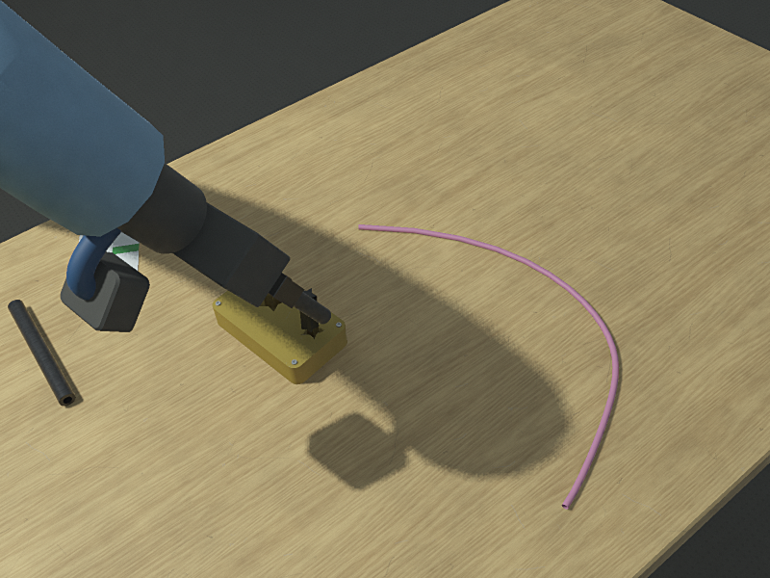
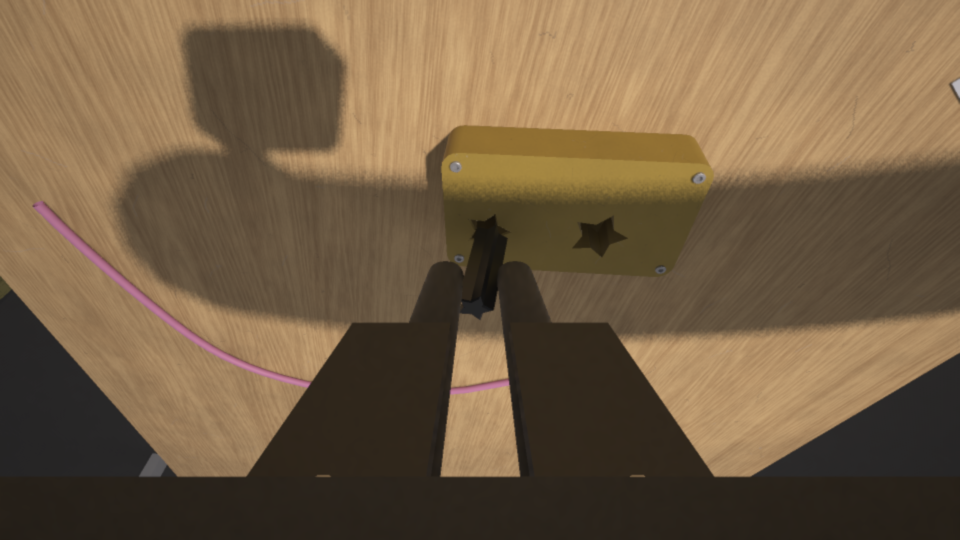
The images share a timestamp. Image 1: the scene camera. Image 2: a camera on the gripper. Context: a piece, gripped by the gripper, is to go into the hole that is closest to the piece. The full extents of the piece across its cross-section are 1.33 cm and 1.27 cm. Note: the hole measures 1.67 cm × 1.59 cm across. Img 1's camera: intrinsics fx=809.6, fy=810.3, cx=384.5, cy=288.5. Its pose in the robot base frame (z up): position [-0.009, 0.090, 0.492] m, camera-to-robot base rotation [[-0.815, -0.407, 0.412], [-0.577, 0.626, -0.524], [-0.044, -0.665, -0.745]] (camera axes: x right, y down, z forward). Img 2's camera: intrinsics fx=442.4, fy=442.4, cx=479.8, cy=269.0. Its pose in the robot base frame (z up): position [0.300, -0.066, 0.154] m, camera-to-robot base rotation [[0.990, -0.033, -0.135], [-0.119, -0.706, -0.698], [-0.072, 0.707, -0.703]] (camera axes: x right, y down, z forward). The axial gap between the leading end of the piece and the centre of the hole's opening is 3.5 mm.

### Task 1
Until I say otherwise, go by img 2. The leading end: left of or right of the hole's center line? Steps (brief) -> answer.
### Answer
Leading end at [491, 235], hole at [487, 231]
Gap along the axis ≈ 3.5 mm
Pushed straight in, it lands at [491, 229]
Its miss has a component of 4.0 px right
Scale that way ≈ 2.39 px/mm
Offset = 4.0 / 2.39 = 1.7 mm
=> Right
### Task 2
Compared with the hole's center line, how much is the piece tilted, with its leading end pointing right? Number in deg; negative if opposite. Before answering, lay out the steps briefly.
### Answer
Leading end at [491, 235]
30 mm back along its center line: [478, 288]
If it were straight, that would be at [486, 289]
The difference has a component of 7.9 px left
At about 2.74 px/mm, that's 7.9 / 2.74 = 2.9 mm
Its rear end leans asin(2.9 / 30) = 6° that way, so its leading end points right
=> 6
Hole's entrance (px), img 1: [312, 329]
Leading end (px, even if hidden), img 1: [309, 326]
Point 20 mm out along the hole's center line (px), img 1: [309, 312]
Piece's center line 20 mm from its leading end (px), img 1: [308, 310]
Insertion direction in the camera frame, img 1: [0.04, 0.67, 0.75]
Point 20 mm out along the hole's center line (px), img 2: [484, 264]
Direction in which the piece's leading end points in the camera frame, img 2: [0.17, -0.70, 0.70]
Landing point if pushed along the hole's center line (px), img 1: [310, 329]
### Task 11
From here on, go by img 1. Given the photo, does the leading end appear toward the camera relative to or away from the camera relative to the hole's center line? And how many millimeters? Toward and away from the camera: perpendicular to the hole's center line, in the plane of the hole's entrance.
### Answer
1.0 mm away
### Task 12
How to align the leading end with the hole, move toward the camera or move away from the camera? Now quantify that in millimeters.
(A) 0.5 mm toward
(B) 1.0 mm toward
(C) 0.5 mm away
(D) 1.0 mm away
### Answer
B
